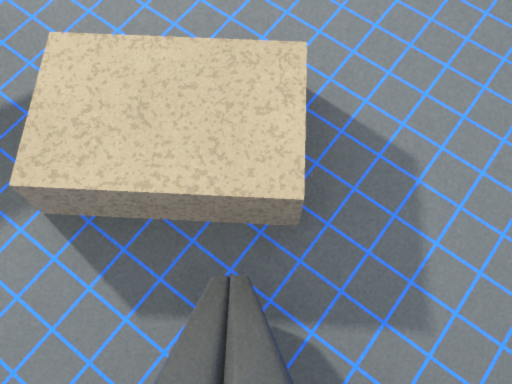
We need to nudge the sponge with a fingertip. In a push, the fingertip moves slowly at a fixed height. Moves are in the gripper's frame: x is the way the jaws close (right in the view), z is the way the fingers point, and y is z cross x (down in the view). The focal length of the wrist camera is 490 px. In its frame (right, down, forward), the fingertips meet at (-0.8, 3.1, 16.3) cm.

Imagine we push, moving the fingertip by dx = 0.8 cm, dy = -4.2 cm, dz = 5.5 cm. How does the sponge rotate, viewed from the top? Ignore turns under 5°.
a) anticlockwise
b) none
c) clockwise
a

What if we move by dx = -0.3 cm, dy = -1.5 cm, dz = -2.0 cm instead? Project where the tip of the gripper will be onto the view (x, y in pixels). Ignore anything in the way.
(215, 291)
